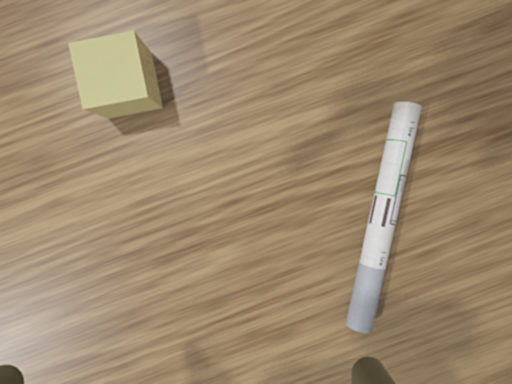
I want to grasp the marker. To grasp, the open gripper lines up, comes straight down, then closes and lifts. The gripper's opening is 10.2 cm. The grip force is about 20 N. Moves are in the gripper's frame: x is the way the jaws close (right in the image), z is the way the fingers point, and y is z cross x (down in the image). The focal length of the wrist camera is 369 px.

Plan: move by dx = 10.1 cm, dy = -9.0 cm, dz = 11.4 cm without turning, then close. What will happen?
It's held firmly, and lifts cleanly.
